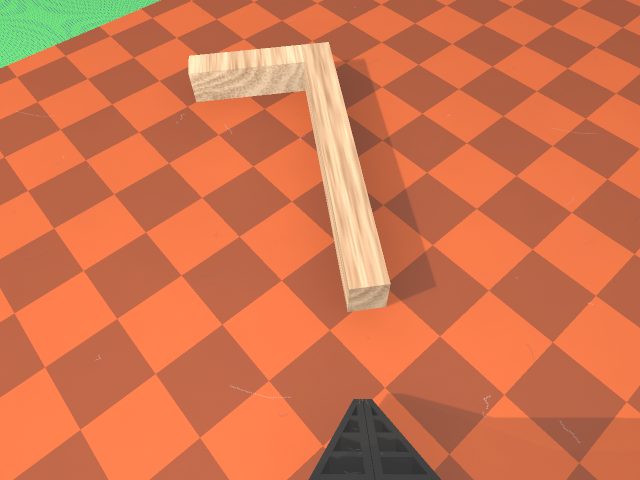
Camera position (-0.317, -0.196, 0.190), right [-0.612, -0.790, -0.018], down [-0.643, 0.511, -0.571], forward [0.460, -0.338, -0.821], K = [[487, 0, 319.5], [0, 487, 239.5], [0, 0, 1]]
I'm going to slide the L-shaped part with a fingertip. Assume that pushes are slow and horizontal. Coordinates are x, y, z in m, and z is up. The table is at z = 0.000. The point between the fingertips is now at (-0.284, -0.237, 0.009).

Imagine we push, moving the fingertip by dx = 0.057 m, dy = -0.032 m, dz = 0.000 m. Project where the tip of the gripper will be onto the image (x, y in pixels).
(333, 259)

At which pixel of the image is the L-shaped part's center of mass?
(309, 129)

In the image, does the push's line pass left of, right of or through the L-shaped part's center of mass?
Through it

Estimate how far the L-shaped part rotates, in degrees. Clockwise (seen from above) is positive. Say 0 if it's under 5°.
0

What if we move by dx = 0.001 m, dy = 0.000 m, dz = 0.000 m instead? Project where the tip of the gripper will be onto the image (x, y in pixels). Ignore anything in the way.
(361, 406)

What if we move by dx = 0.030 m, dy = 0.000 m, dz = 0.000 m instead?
(313, 348)
